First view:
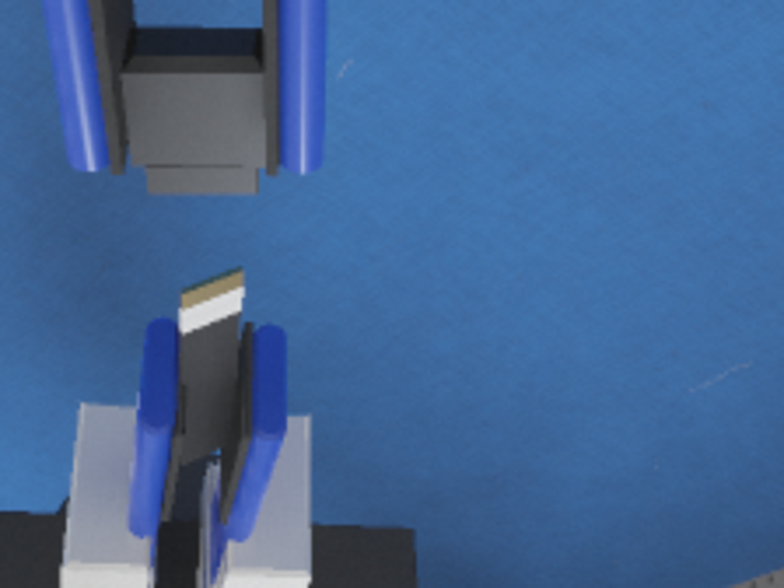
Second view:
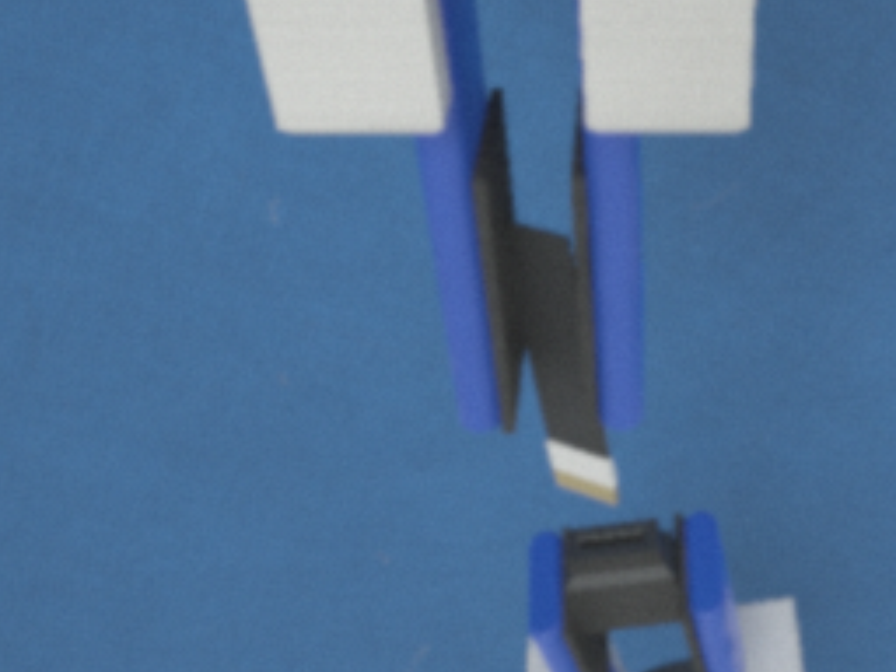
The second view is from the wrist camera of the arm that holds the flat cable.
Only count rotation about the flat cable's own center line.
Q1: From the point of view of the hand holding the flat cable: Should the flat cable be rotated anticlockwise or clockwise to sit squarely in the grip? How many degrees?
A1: 27.5° anticlockwise
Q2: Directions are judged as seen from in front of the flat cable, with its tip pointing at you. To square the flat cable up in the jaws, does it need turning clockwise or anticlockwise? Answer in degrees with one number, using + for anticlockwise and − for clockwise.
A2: -27.5
